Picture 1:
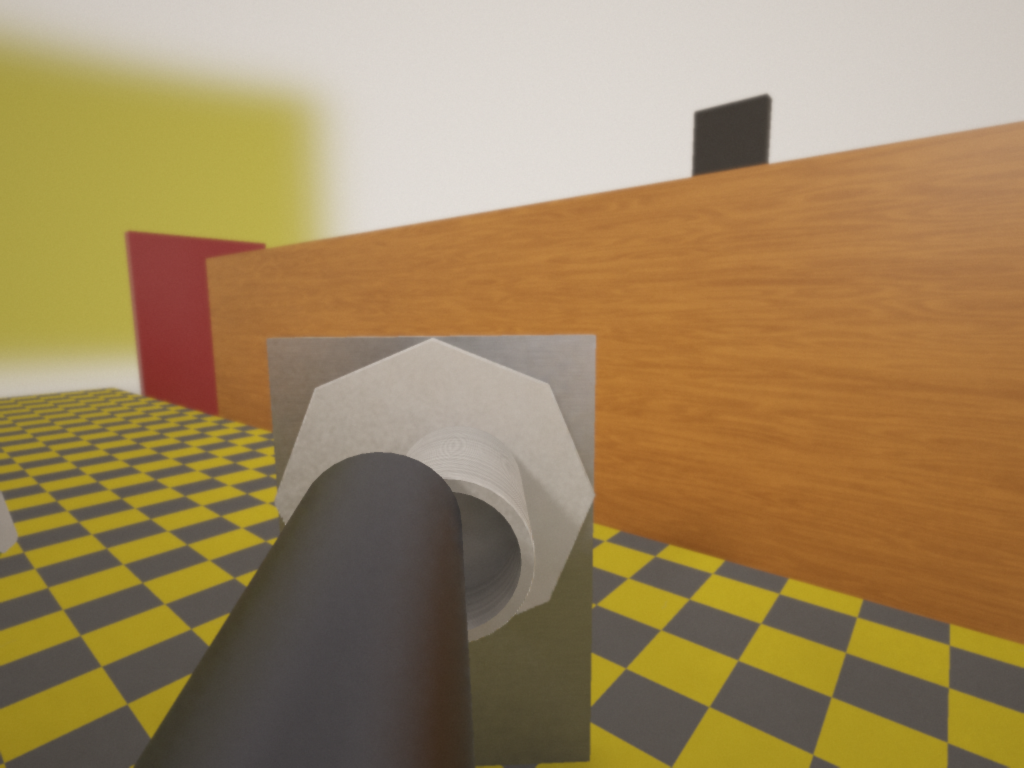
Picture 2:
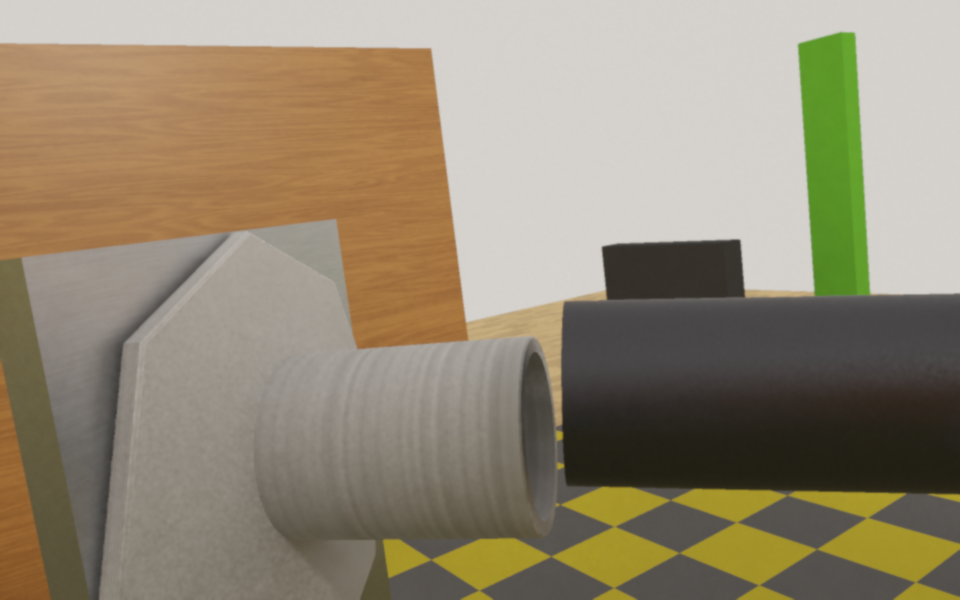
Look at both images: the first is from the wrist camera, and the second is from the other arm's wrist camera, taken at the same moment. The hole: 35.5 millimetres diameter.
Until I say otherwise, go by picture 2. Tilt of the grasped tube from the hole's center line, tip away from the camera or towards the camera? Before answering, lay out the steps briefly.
If it were straight, the grasped tube would be seen about 82° from end-on
It's seen about 87° from end-on
Its back end leans 87 - 82 = 5° away from the camera, so its tip points towards the camera
So: Towards
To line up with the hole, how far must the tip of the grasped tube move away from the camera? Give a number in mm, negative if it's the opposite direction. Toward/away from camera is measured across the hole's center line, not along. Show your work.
Picture 2: tip at (566, 392), hole at (541, 434)
Picture 1: tip at (380, 528), hole at (446, 563)
Let g be the gap along the axis, d the offset away from picture 2's camera, and s the offset downward in picture 2
s ≈ -8.2 mm
In picture 2 it looks 5.3 mm out along the axis: 0.98 g + 0.18 d = 5.3
In picture 1 it looks -15.3 mm across the axis (right is positive): 0.99 d - 0.12 s = -15.3
Solving: g = 8.4 mm, d = -16.4 mm
So: 16.4
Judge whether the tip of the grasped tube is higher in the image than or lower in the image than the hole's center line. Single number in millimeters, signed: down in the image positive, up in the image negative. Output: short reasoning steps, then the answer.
Tip at (566, 392), hole at (541, 434)
Gap along the axis ≈ 8.3 mm
Pushed straight in, it lands at (523, 394)
Its miss has a component of 40.6 px up in the image
Scale that way ≈ 4.97 px/mm
Offset = 40.6 / 4.97 = 8.2 mm
So: -8.2
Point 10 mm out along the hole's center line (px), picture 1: (443, 585)
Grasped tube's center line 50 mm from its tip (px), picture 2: (845, 392)
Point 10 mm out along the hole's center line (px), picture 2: (588, 432)
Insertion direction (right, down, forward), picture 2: [-0.96, 0.09, 0.25]
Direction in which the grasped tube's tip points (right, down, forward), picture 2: [-0.99, 0.02, 0.17]
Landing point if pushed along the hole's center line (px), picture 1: (387, 514)
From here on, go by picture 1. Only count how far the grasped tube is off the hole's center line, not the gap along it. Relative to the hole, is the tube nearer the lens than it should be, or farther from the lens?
Nearer
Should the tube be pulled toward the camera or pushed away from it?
pushed
